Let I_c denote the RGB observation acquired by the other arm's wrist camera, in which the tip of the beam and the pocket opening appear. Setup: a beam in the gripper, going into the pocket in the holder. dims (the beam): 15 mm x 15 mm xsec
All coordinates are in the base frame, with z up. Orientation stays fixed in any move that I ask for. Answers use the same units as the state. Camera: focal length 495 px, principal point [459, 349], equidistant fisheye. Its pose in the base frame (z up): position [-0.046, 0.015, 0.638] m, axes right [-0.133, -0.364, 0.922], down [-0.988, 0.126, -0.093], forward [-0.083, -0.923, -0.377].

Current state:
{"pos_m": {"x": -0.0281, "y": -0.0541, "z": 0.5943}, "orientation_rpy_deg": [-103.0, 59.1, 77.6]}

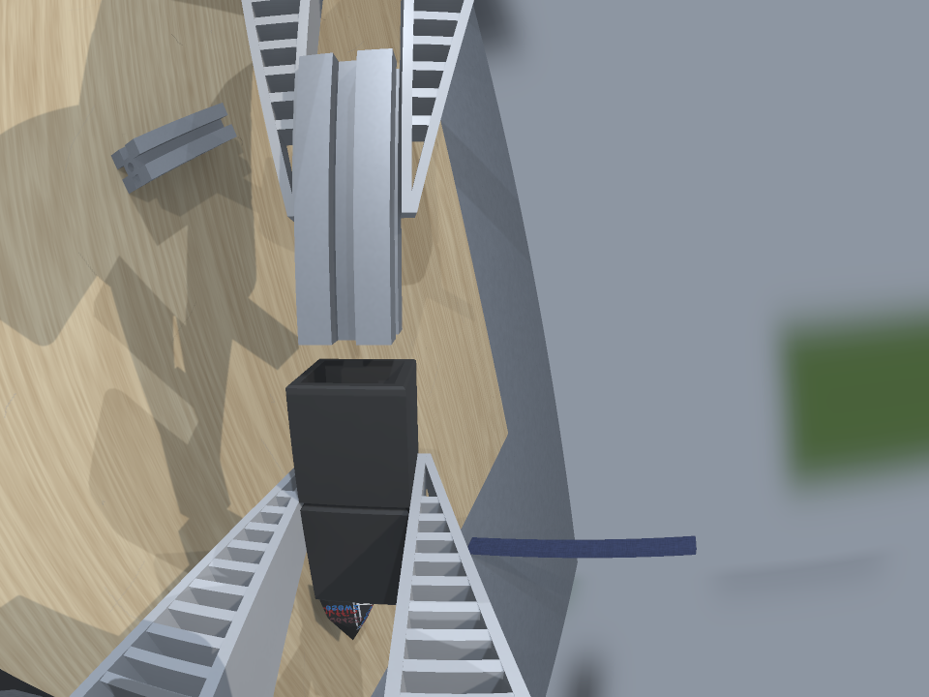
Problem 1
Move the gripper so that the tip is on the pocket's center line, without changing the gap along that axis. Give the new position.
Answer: {"x": -0.0281, "y": -0.0542, "z": 0.5944}
